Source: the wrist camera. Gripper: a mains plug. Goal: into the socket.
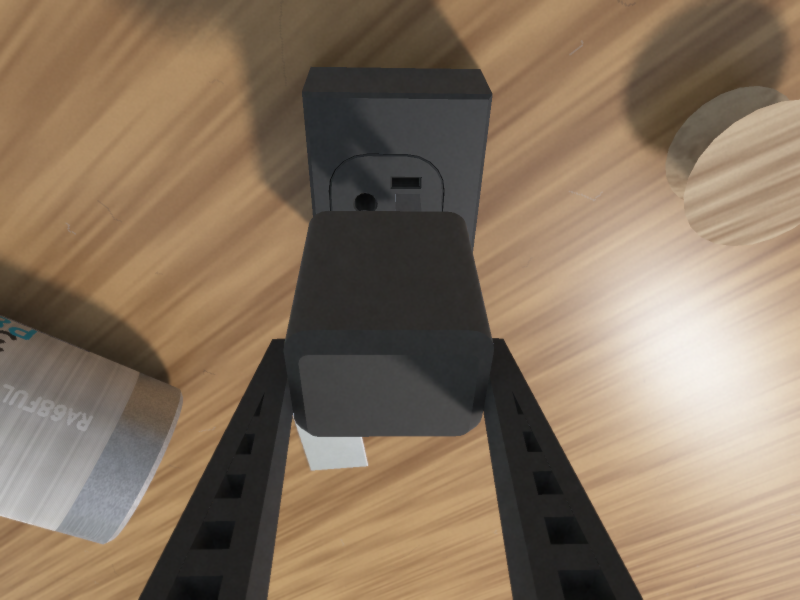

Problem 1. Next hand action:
It's lined up and straight, so push it straight in.
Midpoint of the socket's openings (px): [386, 203]
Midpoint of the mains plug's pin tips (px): [387, 217]
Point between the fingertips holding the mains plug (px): [388, 353]
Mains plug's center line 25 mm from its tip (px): [387, 272]
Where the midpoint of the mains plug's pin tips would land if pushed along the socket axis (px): [387, 203]
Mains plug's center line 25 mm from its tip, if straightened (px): [388, 272]
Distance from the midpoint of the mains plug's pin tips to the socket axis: 0.2 mm
